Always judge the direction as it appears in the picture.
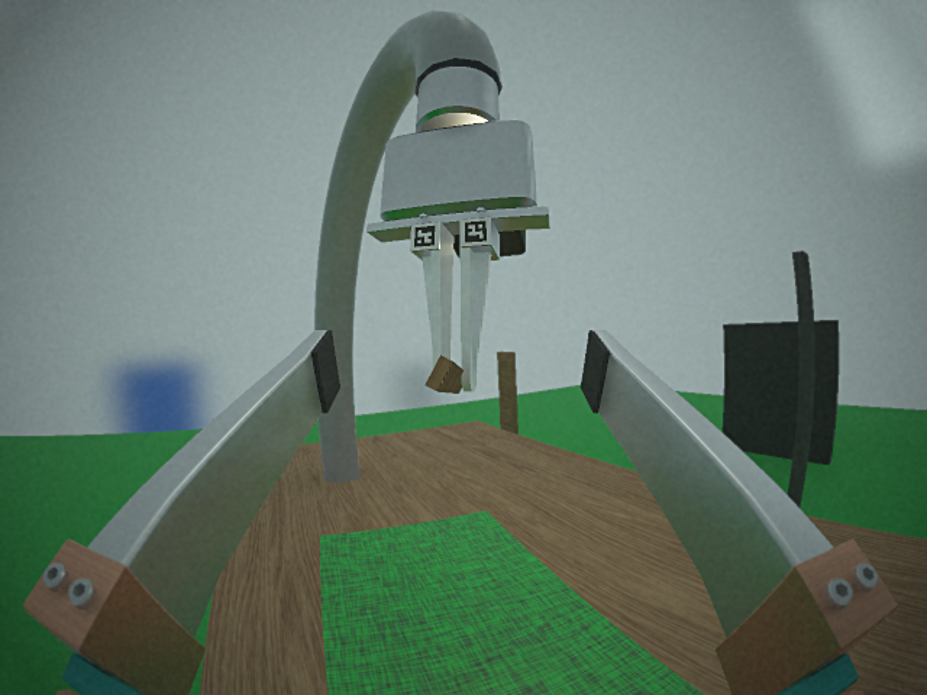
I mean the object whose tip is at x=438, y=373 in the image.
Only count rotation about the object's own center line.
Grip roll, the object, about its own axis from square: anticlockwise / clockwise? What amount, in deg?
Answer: Clockwise, 26 degrees

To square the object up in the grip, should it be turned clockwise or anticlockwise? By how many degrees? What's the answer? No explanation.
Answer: Anticlockwise, 26 degrees
